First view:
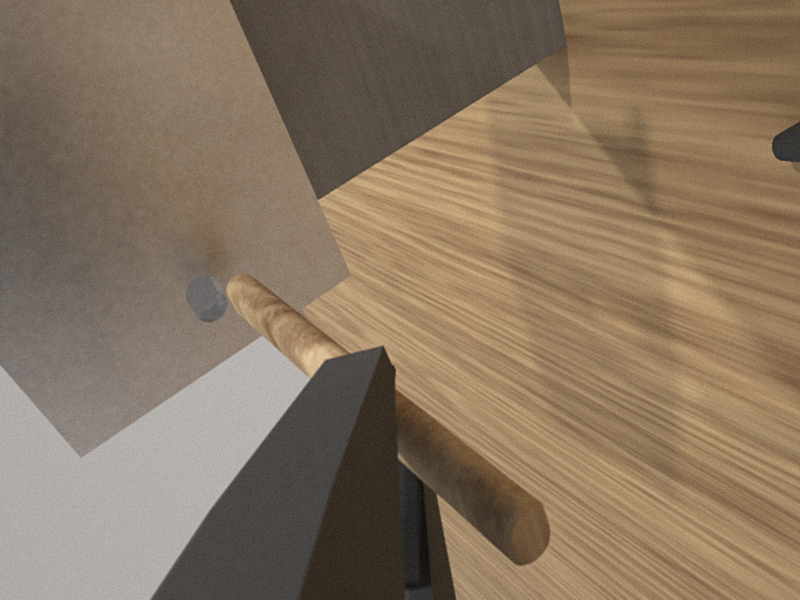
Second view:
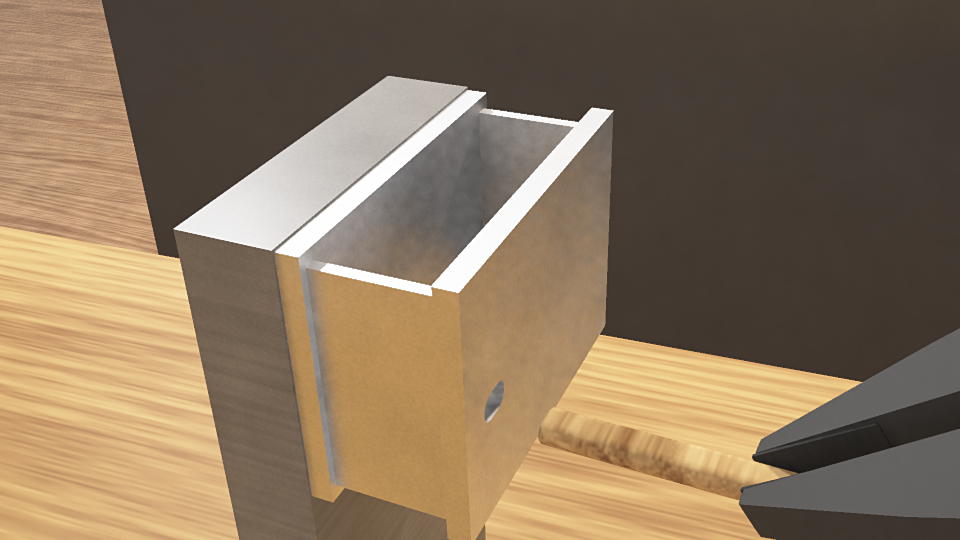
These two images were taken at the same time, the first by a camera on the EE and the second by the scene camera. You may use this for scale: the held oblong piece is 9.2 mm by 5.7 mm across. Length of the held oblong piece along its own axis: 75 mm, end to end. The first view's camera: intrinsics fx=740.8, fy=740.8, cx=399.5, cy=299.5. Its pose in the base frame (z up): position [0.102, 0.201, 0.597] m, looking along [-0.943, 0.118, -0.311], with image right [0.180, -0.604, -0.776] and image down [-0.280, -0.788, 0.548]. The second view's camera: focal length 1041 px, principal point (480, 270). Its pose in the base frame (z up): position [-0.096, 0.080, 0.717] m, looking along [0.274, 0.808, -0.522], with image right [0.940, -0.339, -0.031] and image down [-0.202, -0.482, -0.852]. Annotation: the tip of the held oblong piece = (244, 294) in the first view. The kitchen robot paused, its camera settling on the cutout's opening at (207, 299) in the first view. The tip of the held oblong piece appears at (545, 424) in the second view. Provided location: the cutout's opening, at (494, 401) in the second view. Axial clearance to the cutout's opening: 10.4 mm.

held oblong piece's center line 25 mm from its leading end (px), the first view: (308, 348)
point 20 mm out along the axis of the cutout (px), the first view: (248, 340)
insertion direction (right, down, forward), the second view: [-0.91, -0.19, 0.37]
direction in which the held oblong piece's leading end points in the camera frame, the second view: [-0.91, -0.20, 0.36]
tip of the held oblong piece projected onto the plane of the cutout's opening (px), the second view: (499, 412)
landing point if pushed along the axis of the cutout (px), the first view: (223, 275)

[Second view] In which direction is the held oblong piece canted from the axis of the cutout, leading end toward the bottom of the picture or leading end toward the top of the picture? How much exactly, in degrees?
1° up

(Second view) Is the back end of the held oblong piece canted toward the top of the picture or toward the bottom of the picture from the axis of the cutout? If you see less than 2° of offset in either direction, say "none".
none

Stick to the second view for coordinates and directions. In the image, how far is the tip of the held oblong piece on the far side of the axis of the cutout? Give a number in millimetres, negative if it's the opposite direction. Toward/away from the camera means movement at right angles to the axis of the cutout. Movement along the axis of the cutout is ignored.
5

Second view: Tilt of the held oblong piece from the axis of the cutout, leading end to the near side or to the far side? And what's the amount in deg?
0°

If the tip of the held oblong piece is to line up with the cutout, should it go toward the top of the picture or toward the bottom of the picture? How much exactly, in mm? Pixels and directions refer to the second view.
2 mm up

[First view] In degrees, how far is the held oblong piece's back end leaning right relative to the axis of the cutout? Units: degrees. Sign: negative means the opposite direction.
1

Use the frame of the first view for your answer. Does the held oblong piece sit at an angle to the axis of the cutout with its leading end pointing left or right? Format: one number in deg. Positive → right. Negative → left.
-1
